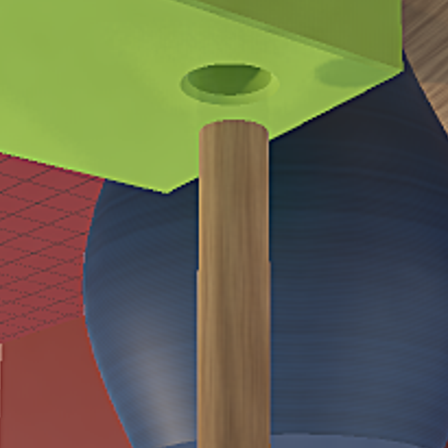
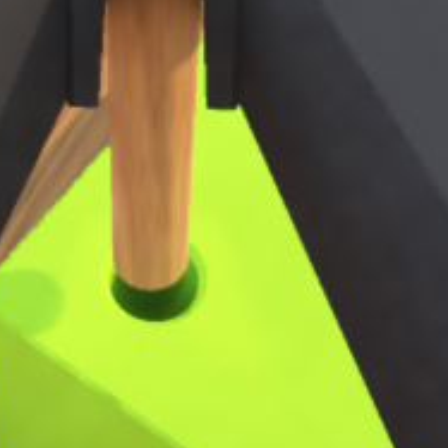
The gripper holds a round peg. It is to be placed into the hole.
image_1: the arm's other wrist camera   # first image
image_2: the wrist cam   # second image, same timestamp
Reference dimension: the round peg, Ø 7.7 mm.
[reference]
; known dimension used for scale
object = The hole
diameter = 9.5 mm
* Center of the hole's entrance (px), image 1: [229, 85]
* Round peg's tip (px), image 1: [233, 133]
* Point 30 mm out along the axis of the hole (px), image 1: [229, 341]
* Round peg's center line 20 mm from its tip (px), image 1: [233, 304]
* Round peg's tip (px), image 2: [150, 255]
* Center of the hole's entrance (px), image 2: [154, 277]
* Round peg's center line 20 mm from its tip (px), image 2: [151, 156]
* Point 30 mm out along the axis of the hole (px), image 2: [156, 128]
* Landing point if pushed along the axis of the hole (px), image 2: [149, 282]
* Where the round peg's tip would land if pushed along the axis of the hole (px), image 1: [233, 82]
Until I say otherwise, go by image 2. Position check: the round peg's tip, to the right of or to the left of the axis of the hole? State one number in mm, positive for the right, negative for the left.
0
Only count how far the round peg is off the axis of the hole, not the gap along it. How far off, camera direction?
1 mm too close to the camera.
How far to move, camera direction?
1 mm away from the camera.
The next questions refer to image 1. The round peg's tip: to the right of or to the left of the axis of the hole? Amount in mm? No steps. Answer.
0 mm
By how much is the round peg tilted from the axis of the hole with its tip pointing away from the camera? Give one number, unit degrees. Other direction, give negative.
0.0
